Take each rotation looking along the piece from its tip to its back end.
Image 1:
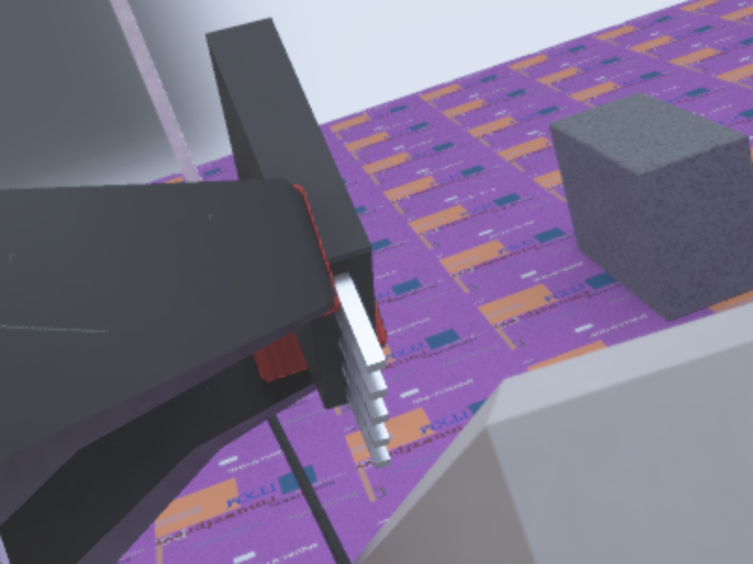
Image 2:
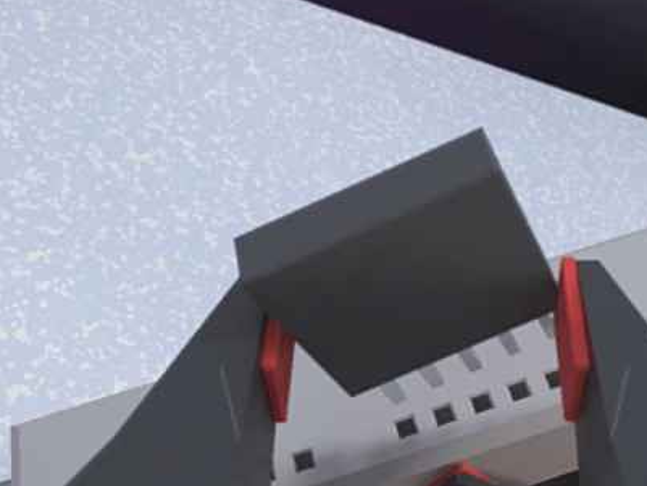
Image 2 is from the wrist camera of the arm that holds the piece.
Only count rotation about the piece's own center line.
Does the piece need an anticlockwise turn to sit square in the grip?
Yes
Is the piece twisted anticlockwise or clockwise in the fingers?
Clockwise
